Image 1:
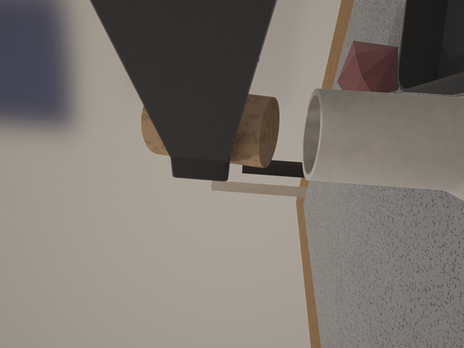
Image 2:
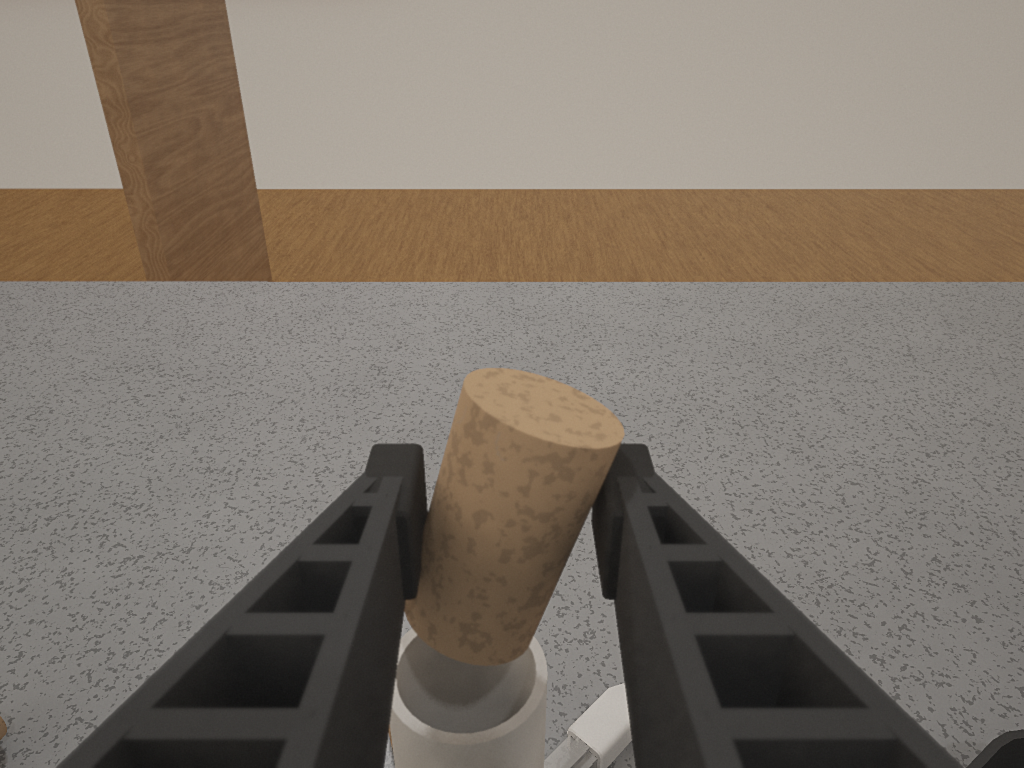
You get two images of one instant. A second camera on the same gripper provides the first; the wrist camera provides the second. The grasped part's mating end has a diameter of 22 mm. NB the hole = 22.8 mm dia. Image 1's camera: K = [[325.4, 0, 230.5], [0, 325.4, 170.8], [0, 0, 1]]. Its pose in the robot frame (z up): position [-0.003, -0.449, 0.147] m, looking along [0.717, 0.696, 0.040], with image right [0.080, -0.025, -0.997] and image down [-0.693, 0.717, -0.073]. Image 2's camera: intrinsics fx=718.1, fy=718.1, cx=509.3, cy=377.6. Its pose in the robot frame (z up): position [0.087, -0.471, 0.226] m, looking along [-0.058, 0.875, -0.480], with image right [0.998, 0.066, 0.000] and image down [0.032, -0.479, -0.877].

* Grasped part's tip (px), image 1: (270, 133)
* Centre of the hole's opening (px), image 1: (310, 135)
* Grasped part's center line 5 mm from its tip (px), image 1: (254, 131)
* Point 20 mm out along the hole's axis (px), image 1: (242, 130)
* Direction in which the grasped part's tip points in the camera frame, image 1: [0.92, 0.16, -0.35]
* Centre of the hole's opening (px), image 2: (466, 669)
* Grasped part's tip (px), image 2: (469, 614)
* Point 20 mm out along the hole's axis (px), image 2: (462, 578)
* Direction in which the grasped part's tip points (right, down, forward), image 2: [-0.30, 0.89, 0.34]
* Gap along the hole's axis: 11.7 mm
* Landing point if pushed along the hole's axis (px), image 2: (471, 666)
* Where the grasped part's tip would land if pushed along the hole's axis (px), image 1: (310, 135)
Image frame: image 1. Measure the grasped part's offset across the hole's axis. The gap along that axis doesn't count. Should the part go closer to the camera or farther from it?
Closer
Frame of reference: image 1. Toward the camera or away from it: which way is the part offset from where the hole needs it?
Away
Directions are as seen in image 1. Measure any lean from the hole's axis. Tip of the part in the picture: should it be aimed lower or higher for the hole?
higher
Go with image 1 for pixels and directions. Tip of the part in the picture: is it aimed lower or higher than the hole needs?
lower
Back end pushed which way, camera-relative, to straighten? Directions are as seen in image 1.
Toward the camera.
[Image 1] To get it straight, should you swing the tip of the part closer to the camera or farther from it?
farther
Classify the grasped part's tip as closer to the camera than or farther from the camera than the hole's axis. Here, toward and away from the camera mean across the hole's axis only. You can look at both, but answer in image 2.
Farther
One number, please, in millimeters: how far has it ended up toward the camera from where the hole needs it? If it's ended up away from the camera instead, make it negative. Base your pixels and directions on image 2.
-0.6 mm
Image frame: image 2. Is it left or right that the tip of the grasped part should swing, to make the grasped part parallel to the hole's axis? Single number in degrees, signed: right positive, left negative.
18
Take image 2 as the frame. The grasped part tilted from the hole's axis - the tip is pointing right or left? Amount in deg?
Left, 18°
